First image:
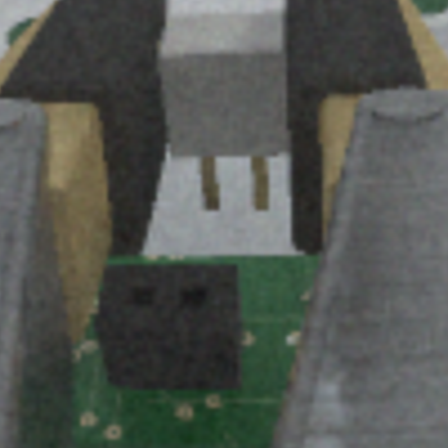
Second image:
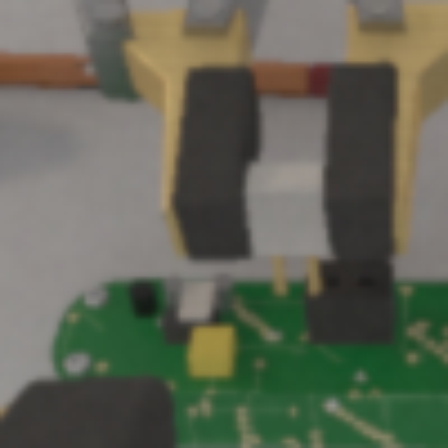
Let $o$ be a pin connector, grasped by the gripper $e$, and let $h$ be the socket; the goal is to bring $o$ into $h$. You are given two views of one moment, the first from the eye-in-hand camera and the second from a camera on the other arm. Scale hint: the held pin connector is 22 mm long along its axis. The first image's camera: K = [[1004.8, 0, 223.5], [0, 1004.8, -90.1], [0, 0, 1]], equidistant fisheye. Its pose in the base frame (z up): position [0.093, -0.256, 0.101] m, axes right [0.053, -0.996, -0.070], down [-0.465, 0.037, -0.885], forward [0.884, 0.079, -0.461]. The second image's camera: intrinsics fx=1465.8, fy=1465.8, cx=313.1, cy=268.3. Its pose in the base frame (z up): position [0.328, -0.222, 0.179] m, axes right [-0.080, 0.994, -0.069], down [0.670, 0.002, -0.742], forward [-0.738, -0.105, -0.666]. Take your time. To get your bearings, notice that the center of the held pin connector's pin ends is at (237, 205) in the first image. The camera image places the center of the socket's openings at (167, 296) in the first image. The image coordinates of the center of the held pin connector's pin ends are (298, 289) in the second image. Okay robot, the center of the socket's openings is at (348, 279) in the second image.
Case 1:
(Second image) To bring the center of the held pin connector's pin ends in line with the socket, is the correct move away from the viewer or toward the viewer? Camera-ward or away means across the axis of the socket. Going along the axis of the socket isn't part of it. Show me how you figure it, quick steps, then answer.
The second image: leading end at (298, 289), socket at (348, 279)
The first image: leading end at (237, 205), socket at (167, 296)
Let g be the gap along the axis, d the offset away from the second image's camera, and s the offset to the right in the second image
s ≈ -8.0 mm
In the second image it looks -0.9 mm out along the axis: 0.74 g + 0.67 d + 0.02 s = -0.9
In the first image it looks 8.1 mm out along the axis: 0.66 g - 0.75 d + 0.06 s = 8.1
Solving: g = 5.2 mm, d = -6.9 mm
=> away

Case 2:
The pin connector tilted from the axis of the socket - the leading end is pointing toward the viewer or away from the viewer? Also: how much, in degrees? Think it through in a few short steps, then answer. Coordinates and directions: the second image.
If it were straight, the pin connector would be seen about 47° from end-on
It's seen about 48° from end-on
Its top leans 48 - 47 = 1° away from the viewer, so its leading end points toward the viewer
=> toward, 1°
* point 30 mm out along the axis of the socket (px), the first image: (129, 57)
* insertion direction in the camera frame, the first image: [0.07, 0.88, 0.46]
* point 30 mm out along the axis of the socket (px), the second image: (337, 125)
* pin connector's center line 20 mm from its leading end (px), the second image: (286, 185)
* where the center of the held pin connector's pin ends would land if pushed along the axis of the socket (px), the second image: (300, 313)
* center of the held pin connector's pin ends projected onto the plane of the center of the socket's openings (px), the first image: (240, 240)

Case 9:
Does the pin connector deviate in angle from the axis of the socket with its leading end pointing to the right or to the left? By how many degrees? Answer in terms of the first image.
0°

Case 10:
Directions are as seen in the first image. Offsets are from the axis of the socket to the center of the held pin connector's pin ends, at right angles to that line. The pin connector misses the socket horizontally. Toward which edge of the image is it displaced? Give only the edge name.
right
